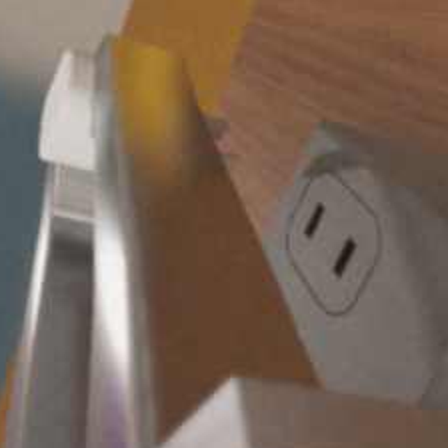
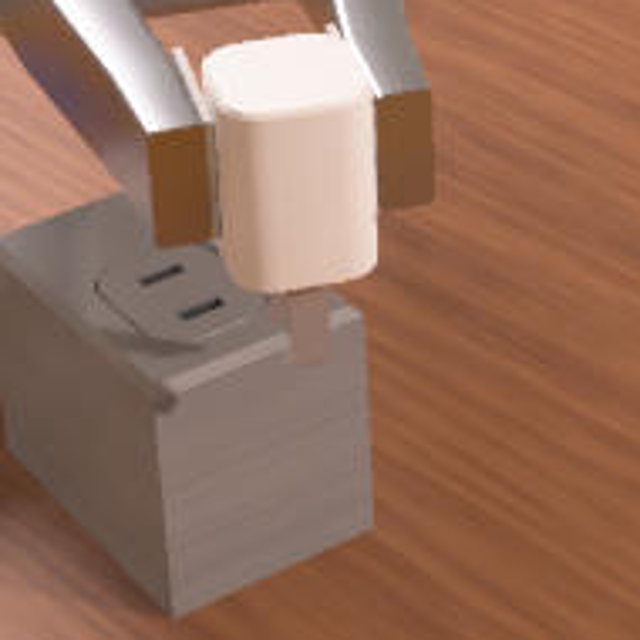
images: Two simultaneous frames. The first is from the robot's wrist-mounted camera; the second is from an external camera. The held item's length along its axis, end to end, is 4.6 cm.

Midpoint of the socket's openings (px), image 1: (328, 238)
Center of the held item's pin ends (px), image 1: (228, 148)
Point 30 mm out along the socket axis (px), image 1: (195, 205)
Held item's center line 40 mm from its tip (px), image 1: (79, 108)
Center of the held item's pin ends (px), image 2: (300, 341)
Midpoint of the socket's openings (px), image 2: (180, 291)
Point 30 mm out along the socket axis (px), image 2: (166, 132)
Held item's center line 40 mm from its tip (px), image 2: (287, 110)
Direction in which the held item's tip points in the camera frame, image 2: [0.04, 0.88, 0.47]
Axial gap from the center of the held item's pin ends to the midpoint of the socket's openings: 9.6 mm
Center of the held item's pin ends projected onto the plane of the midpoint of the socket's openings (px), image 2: (303, 393)
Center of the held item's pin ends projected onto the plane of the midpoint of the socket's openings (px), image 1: (261, 157)
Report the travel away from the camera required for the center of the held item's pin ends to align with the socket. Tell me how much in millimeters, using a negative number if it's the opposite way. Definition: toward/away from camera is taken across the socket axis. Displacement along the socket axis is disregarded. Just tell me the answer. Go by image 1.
-33.6
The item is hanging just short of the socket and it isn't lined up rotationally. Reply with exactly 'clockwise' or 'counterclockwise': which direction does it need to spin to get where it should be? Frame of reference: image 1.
counterclockwise
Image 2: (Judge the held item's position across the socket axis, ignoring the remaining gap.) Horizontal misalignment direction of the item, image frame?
right
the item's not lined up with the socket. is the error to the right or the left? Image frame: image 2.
to the right
